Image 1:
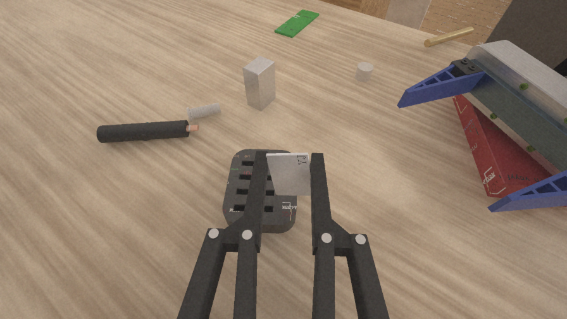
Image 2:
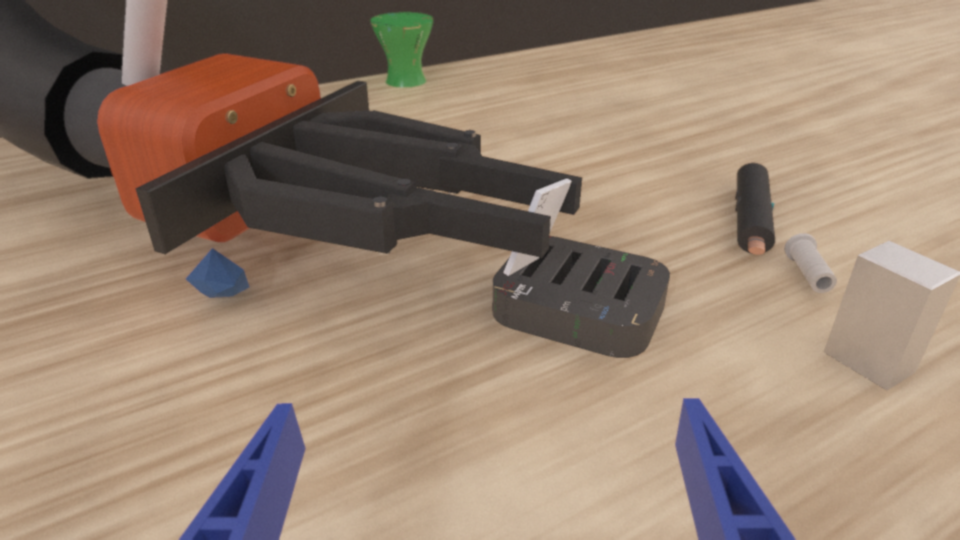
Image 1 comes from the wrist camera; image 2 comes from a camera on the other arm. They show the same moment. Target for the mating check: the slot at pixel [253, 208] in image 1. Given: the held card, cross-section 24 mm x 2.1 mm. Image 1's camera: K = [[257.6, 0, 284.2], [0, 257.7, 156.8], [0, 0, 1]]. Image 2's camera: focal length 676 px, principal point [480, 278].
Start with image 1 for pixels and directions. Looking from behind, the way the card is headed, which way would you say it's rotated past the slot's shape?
Clockwise.
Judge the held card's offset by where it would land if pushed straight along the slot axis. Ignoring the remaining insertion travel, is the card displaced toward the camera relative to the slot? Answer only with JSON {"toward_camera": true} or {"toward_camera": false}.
{"toward_camera": false}
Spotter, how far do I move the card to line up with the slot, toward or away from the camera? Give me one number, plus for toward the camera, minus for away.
+0.6 mm
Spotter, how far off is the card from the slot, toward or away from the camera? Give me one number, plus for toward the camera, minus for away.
-0.6 mm
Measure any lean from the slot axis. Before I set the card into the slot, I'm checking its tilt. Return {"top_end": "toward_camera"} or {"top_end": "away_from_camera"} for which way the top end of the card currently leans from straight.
{"top_end": "away_from_camera"}
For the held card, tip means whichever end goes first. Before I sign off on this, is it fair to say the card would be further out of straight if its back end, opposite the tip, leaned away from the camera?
Yes
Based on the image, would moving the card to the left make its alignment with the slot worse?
No
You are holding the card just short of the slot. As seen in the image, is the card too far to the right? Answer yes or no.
Yes
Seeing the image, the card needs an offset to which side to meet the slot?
The left
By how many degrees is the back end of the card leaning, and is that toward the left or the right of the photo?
9°, toward the left.
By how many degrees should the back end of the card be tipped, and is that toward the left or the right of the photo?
9°, toward the right.
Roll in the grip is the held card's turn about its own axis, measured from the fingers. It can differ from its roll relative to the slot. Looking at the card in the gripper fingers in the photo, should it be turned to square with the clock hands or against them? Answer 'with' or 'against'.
against
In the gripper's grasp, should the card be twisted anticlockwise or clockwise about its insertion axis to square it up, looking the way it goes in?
Anticlockwise
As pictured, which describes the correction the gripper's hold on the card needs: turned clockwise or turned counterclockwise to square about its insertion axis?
It needs to be turned counterclockwise.
